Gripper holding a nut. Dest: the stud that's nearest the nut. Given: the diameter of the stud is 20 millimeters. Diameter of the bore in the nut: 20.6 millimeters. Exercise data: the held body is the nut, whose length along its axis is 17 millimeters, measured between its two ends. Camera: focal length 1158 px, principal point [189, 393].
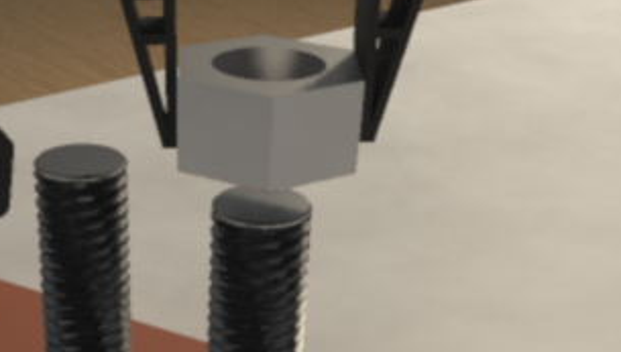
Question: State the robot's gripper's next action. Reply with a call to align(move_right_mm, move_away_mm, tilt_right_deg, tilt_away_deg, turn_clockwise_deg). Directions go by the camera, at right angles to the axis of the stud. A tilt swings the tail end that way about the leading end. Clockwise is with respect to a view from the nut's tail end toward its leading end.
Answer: align(0.0, 0.3, 0, 0, 0)
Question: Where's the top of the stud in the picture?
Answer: [261, 202]
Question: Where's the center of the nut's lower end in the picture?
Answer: [264, 154]
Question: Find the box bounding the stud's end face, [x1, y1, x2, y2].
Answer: [214, 184, 309, 221]
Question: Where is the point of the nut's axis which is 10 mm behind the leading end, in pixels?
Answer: [266, 101]
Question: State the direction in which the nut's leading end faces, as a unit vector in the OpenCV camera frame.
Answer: [-0.01, 0.84, 0.54]
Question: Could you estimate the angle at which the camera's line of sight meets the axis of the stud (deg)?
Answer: 67°
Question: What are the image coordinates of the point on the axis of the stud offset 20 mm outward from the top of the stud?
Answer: [266, 99]
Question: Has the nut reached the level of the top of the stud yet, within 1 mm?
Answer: no
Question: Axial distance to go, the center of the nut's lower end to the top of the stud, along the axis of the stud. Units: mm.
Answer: 9.6 mm
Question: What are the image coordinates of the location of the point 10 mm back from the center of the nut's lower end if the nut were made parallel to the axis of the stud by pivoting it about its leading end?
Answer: [266, 101]
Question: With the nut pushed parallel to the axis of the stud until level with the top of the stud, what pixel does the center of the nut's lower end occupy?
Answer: [261, 202]
